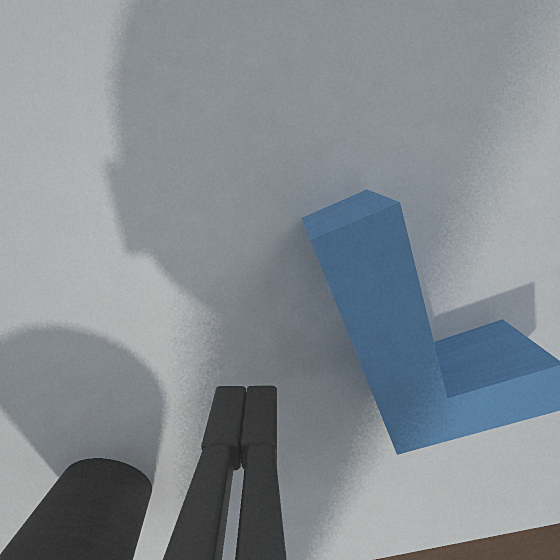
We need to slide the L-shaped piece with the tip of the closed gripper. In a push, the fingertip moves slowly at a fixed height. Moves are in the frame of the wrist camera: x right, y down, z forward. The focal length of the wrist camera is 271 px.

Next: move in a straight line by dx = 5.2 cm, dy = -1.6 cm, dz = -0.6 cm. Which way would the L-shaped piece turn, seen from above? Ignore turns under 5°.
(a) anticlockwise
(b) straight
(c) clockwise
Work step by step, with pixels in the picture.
The push goes from [247, 397] to [404, 358].
In the picture, it goes mostly right.
The center of mass is at [412, 346]. Projected to the push's height, it's at [416, 352].
The push's line passes through the center of mass.
Pushing right, through the center of mass, slides it with almost no turn.
Answer: b

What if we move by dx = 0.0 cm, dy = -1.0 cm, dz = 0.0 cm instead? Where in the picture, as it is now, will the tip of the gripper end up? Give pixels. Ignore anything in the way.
[247, 367]

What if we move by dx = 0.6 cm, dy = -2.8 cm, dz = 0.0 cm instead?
[263, 318]

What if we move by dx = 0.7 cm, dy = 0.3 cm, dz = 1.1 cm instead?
[269, 394]
